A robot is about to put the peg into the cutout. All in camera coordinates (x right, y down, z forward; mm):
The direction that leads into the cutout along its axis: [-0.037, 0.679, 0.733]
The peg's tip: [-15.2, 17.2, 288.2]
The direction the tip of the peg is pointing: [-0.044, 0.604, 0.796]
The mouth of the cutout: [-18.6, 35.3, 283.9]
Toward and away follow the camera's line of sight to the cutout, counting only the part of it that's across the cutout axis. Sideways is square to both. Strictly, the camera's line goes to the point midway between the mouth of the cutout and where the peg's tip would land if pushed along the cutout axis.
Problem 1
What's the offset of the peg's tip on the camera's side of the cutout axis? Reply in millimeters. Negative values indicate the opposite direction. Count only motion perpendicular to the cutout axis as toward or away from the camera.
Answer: -16.0
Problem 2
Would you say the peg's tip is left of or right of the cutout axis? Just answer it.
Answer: Right
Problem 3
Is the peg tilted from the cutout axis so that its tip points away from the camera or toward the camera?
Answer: Away
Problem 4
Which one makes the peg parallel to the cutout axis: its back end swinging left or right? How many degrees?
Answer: 0°
